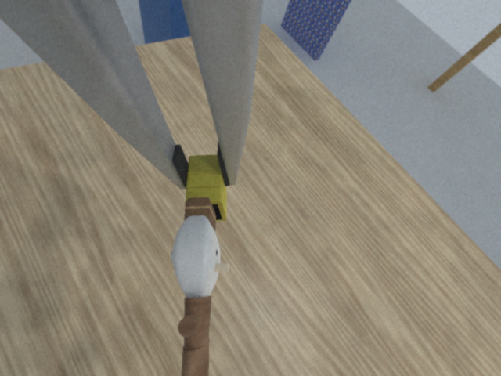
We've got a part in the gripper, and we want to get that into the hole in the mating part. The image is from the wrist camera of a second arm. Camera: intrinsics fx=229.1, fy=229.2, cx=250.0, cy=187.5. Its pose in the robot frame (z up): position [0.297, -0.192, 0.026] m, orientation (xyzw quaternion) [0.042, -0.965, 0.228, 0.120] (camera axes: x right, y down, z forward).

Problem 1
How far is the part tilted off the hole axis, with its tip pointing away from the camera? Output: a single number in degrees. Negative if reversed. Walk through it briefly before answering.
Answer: If it were straight, the part would be seen about 68° from end-on
It's seen about 70° from end-on
Its back end leans 70 - 68 = 2° further from the camera, so its tip points nearer to the camera
Answer: -2
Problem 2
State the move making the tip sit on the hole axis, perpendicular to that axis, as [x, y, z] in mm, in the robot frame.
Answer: [-3.4, -0.1, -12.6]
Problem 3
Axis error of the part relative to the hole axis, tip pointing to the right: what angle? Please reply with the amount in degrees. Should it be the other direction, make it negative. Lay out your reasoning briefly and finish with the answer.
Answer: Tip at x=202, y=204
50 mm back along its center line: x=196, y=355
If it were straight, that would be at x=195, y=357
The difference has a component of 1.3 px to the right
At about 3.35 px/mm, that's 1.3 / 3.35 = 0.4 mm
Its back end leans asin(0.4 / 50) = 0° that way
Answer: 0
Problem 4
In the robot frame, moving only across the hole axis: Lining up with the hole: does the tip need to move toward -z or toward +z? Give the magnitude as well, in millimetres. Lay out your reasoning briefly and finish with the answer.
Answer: Move to the right ≈ 2.5 mm, along [-0.99, -0.08, 0.07]
Move further from the camera ≈ 12.8 mm, along [-0.07, 0.01, -1.00]
z: 2.5 × 0.07 + 12.8 × -1.0 = -12.6 mm
Answer: -z, 12.6 mm
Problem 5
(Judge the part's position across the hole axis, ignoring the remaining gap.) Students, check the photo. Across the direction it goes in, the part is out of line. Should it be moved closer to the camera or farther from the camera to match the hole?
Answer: Farther
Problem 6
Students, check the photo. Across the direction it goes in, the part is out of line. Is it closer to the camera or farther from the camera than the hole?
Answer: Closer
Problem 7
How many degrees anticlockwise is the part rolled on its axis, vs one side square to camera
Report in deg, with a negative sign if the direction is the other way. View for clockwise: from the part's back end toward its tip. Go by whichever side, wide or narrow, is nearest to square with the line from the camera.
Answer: +11
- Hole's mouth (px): x=207, y=213
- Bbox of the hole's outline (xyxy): [190, 204, 222, 220]
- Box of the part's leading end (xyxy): [187, 197, 214, 211]
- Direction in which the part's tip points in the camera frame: [-0.05, -0.91, 0.40]
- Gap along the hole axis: 1.2 mm
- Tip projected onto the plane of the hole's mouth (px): x=202, y=202
